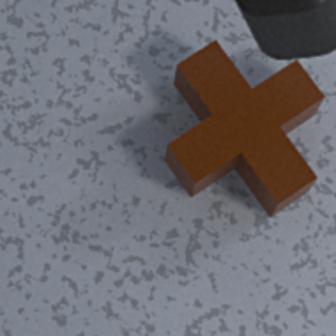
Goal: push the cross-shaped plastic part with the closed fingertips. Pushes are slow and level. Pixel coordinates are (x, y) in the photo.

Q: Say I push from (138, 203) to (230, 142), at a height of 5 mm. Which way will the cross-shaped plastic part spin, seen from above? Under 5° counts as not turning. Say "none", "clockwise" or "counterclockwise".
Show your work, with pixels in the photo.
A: In the photo, it goes mostly right.
The center of mass is at (243, 129). Projected to the push's height, it's at (241, 135).
The push's line passes through the center of mass.
Pushing right, through the center of mass, slides it with almost no turn.
Answer: none
